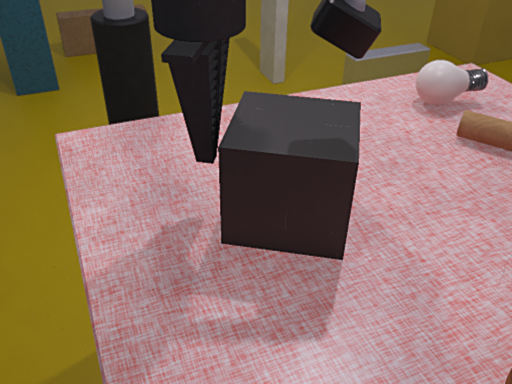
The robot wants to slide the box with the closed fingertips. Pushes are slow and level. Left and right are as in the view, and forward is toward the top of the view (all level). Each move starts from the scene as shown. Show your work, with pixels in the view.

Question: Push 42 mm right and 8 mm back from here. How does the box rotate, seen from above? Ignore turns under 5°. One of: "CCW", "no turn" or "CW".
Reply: Center of mass: (291, 172)
Path: (206, 159) to (257, 164)
Looking along the push, its line passes 2 mm left of the center of mass.
That leaves almost no lever to turn it.
Answer: no turn

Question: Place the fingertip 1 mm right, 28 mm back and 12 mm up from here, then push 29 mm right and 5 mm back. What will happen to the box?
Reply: Center of mass: (291, 172)
Path: (204, 165) to (243, 170)
Looking along the push, its line passes 25 mm right of the center of mass.
Pushing on the right turns it counterclockwise.
Answer: It slides, and turns counterclockwise by about 5° (seen from above).

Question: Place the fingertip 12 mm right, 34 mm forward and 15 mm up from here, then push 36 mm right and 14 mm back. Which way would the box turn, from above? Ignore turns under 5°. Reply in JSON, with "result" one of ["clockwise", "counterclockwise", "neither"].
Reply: Center of mass: (291, 172)
Path: (223, 123) to (266, 132)
Looking along the push, its line passes 24 mm left of the center of mass.
Pushing on the left turns it clockwise.
Answer: {"result": "clockwise"}

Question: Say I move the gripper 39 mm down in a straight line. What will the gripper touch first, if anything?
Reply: Path of the gripper's tip: (206, 159) to (208, 197)
Height above the table: 46 mm to 7 mm
Nothing is in the way.
Answer: Nothing

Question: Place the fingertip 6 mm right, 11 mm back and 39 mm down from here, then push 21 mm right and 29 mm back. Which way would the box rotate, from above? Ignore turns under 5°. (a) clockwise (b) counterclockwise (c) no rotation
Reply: Center of mass: (291, 172)
Path: (215, 205) to (239, 228)
Looking along the push, its line passes 48 mm right of the center of mass.
Pushing on the right turns it counterclockwise.
Answer: b
